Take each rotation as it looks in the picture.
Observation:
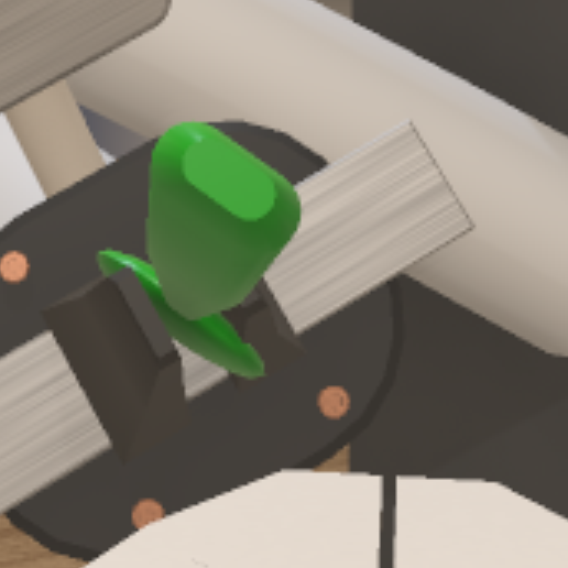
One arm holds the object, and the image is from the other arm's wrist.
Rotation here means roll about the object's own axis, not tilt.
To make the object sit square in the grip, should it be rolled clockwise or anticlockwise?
clockwise
